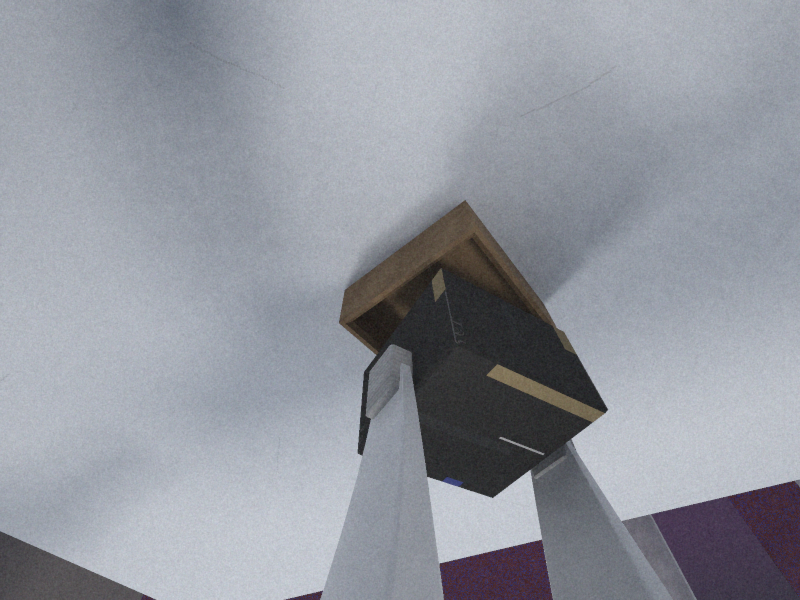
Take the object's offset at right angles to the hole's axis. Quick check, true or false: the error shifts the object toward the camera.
False
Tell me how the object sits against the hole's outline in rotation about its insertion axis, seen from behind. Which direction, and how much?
Counterclockwise, 20 degrees
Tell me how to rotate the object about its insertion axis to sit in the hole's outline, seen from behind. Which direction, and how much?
Clockwise, 20 degrees
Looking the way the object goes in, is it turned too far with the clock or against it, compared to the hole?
Against it
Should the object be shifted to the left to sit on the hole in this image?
Yes
